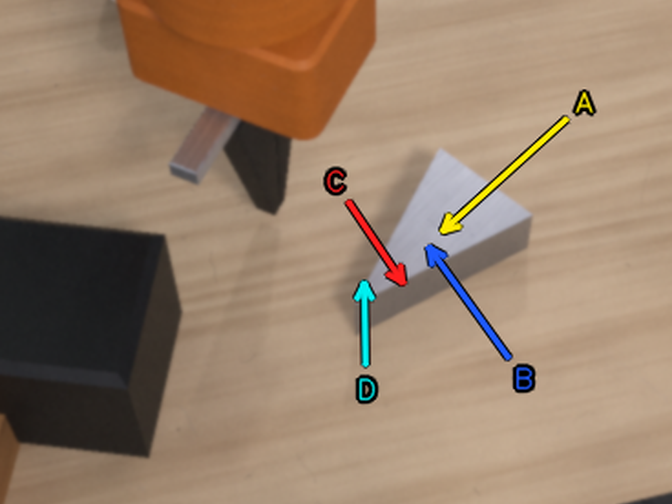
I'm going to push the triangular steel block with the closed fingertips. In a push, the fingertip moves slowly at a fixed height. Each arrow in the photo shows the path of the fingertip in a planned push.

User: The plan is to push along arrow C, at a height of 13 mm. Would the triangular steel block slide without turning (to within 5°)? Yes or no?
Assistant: No
